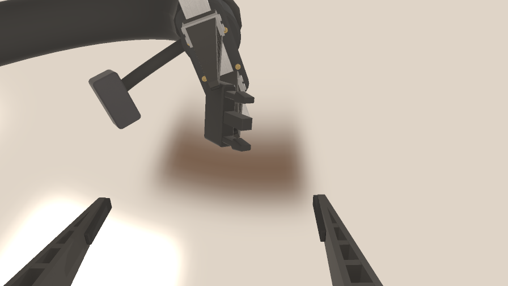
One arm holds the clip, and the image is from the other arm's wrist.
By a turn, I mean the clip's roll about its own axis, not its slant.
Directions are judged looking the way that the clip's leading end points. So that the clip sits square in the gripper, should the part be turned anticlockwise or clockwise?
clockwise
